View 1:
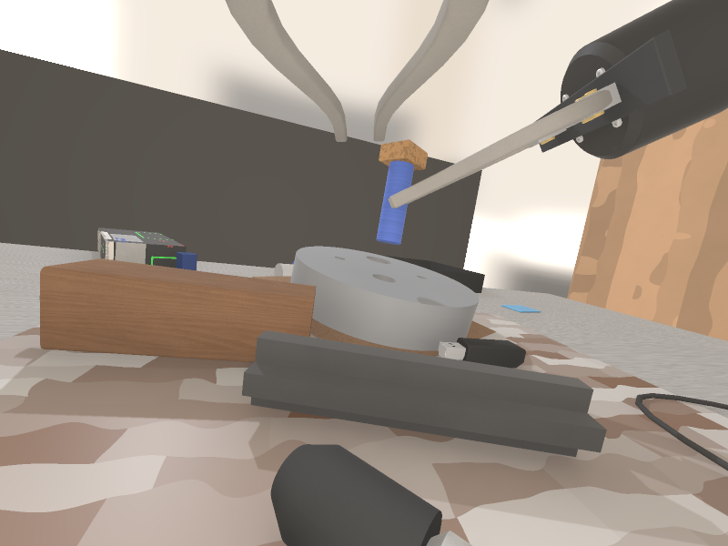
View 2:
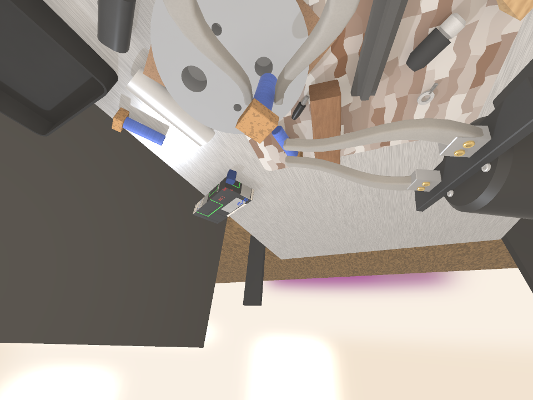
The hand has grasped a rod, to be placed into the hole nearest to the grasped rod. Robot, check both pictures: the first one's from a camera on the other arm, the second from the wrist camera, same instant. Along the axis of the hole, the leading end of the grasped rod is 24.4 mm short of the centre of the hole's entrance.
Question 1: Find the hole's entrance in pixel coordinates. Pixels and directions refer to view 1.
x=384, y=278
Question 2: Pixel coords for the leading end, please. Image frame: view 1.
x=388, y=242
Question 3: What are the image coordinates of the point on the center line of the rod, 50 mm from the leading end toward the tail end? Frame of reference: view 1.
x=401, y=166
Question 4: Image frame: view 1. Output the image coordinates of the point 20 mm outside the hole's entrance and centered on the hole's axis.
x=391, y=250
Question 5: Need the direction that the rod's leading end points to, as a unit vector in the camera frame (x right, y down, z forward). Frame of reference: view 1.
[-0.17, 0.98, 0.05]
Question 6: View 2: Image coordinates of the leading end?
x=268, y=82
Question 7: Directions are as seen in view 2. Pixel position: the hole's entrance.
x=263, y=67
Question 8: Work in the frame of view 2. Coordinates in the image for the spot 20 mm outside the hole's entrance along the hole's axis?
x=263, y=76
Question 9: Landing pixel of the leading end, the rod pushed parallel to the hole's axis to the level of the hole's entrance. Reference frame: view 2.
x=268, y=71
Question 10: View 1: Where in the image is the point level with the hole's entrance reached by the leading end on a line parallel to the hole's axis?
x=379, y=278
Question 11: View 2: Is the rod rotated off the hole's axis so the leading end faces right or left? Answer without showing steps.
right
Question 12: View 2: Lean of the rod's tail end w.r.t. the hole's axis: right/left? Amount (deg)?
left, 9.8°
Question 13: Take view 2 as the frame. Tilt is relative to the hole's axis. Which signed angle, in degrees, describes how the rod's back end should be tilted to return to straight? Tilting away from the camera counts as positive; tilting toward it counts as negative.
-4.6°
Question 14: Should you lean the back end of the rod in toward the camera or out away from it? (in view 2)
toward
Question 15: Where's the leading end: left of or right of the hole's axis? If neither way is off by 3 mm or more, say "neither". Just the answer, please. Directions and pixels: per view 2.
right
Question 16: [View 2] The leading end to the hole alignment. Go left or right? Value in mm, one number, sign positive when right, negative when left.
-3.9
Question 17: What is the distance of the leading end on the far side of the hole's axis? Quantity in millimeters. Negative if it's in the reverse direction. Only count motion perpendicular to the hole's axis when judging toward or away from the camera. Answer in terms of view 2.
+3.5
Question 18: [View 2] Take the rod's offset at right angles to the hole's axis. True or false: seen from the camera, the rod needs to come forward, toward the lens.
True
